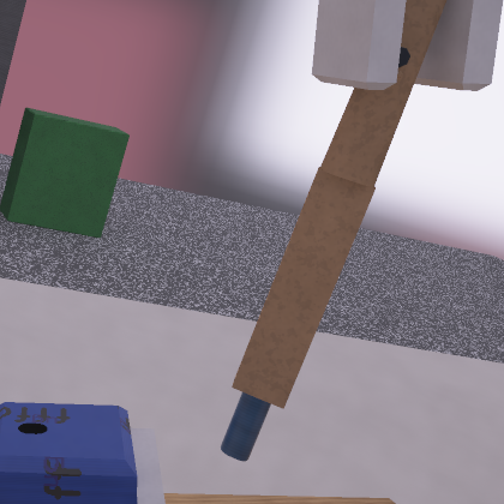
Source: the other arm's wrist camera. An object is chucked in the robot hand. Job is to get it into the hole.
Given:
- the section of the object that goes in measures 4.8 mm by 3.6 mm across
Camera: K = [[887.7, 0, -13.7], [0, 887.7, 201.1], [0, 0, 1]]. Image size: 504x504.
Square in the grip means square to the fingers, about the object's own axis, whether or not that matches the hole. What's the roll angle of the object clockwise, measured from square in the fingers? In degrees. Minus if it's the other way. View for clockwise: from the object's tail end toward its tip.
29.1
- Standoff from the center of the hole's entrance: 0.8 mm
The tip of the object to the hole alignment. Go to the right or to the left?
Left
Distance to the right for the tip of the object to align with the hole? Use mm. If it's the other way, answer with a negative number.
-34.0
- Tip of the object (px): (234, 453)
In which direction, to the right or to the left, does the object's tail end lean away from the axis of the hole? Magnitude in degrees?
16.9 deg right
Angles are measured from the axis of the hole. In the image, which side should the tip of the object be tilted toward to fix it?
Right
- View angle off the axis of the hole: 62.6 deg
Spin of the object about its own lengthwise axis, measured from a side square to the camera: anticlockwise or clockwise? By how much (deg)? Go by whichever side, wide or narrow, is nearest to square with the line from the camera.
3.6 deg anticlockwise
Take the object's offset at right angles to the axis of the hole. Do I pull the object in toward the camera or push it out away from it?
Push it out away from the camera, 5.2 mm.
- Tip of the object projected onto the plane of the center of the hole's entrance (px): (233, 458)
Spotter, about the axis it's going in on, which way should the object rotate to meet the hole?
Counterclockwise
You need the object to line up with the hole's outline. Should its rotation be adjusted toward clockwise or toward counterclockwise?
It should be adjusted toward counterclockwise.
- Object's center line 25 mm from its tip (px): (289, 318)
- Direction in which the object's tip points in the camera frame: [-0.28, 0.93, 0.25]
